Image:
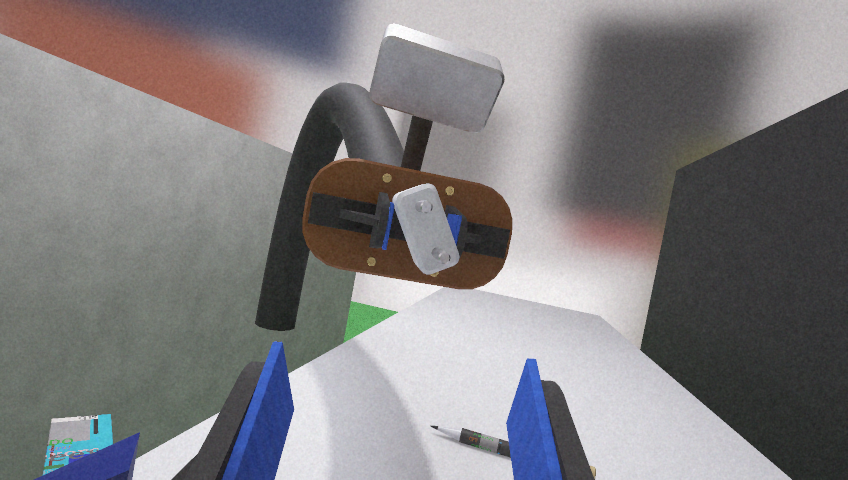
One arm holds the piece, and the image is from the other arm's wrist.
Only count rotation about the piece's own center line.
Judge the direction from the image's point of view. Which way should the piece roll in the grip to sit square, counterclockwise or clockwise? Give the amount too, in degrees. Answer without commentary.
clockwise, 31°

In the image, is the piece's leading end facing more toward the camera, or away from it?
toward

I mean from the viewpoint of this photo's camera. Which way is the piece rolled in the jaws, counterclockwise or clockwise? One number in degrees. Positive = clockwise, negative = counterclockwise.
-31
